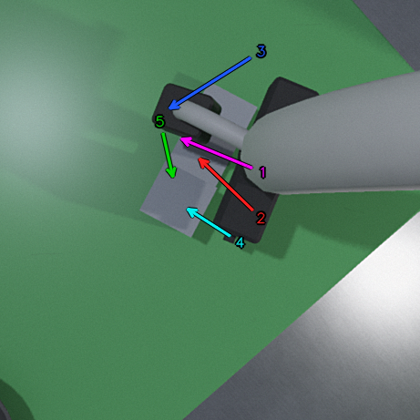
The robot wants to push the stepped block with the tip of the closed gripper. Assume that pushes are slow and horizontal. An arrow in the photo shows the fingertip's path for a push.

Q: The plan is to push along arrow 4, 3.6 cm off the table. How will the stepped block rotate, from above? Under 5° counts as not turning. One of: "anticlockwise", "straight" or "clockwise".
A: clockwise
